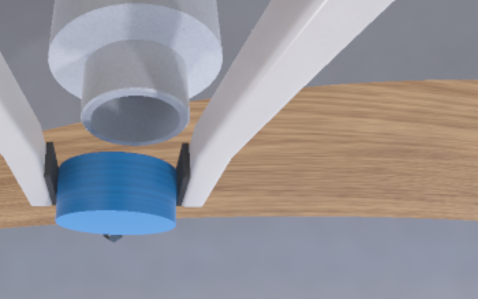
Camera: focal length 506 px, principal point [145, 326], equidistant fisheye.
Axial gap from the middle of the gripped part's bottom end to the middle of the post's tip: 10.8 mm
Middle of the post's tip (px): [135, 120]
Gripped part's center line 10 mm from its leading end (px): [116, 207]
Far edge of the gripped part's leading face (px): [119, 186]
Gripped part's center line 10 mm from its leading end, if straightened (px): [117, 205]
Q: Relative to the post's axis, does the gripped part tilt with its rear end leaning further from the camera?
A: Yes
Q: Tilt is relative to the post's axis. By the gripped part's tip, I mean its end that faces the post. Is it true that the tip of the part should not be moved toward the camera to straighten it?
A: Yes
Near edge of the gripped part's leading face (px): [116, 151]
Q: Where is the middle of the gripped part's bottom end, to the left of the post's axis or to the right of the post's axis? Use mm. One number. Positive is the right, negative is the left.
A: -4.5
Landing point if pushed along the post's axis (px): [118, 135]
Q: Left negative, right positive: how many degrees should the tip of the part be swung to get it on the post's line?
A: -2°
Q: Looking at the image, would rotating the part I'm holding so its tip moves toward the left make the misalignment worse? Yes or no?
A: No
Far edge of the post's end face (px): [134, 145]
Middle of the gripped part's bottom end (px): [117, 170]
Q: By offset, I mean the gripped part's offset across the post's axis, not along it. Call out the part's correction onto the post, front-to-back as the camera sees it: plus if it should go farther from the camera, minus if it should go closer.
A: -7.8 mm
